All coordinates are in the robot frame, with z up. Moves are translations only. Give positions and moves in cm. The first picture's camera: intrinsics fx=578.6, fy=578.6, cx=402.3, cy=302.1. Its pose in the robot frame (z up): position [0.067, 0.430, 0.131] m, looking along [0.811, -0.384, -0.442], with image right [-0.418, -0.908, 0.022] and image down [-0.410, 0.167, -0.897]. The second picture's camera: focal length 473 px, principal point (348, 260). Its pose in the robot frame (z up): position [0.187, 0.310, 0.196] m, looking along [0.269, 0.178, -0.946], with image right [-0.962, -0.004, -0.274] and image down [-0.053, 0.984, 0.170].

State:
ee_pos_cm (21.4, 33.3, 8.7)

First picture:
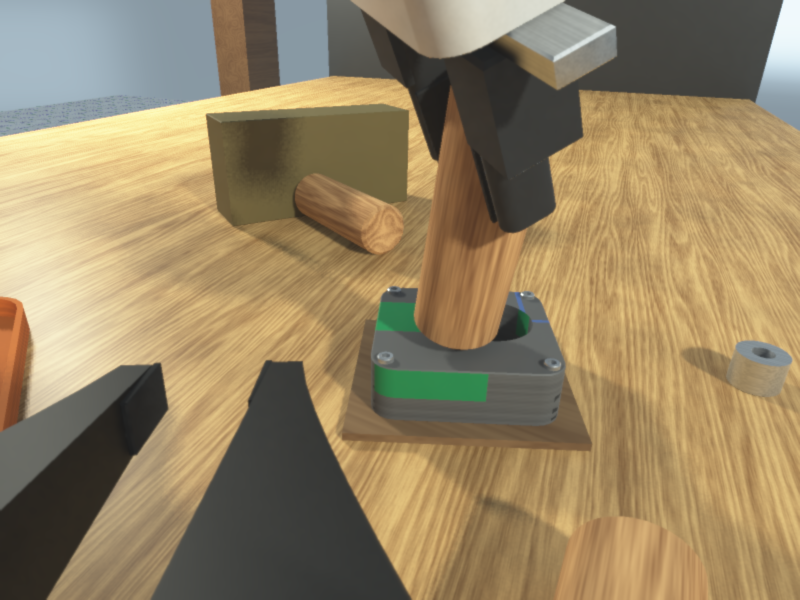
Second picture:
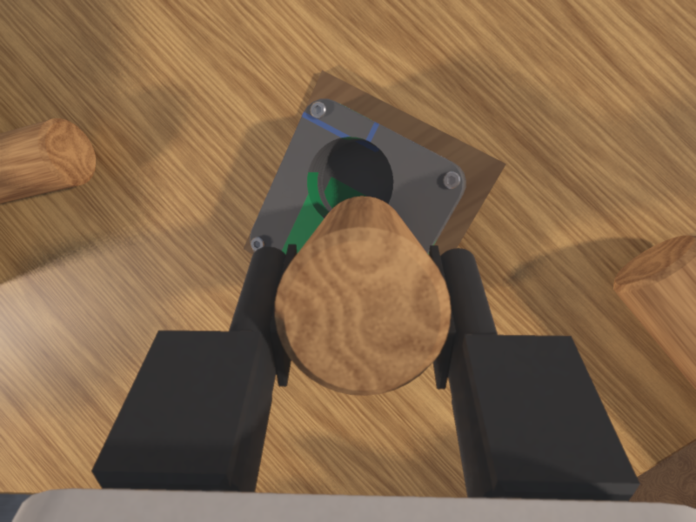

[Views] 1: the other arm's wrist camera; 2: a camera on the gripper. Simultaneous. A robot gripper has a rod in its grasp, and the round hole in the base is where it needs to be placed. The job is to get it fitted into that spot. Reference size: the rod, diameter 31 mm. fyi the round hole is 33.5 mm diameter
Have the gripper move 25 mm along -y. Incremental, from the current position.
(0.0, -2.5, 0.0)
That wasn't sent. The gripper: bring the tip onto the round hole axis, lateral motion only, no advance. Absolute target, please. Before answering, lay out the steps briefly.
Now at (21.4, 33.3, 8.7)
Move by (0.7, -2.0, 0.0)
x: 21.4 + 0.7 = 22.1
y: 33.3 - 2.0 = 31.3
z: 8.7 + 0.0 = 8.7
=> (22.1, 31.3, 8.7)
